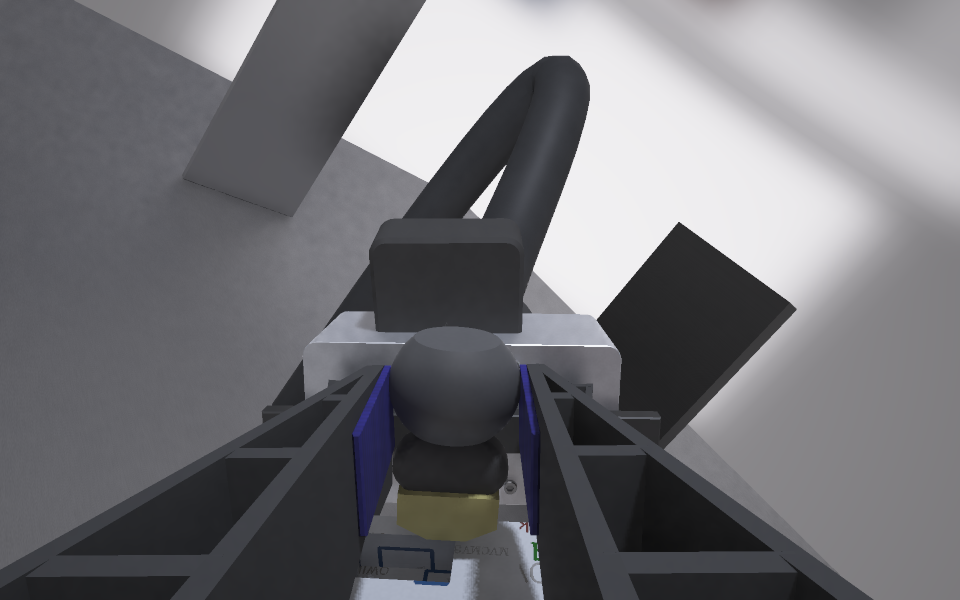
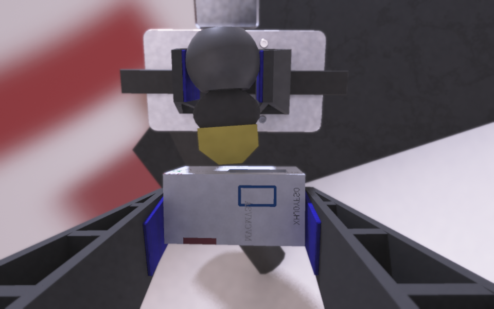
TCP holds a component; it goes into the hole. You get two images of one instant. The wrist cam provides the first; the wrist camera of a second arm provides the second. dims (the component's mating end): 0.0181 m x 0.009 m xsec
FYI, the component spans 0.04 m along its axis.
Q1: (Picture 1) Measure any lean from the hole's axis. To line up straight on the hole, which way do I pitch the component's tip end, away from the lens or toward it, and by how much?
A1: Away from the lens, 3°
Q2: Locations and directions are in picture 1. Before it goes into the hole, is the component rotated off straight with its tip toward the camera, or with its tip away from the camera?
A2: It's rotated with its tip toward the camera.
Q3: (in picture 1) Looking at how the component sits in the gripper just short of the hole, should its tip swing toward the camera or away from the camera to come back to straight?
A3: Its tip should swing 3° away from the camera.
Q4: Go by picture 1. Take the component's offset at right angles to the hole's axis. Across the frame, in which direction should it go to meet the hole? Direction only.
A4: left
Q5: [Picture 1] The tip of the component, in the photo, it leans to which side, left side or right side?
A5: left
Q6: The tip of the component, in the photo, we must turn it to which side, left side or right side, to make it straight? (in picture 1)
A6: right
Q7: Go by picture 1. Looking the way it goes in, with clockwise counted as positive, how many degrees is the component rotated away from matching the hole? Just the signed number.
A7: -4
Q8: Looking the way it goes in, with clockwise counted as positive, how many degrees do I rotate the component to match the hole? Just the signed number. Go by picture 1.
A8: +4
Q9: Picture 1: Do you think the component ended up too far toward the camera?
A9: No
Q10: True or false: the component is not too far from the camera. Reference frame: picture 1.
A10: False
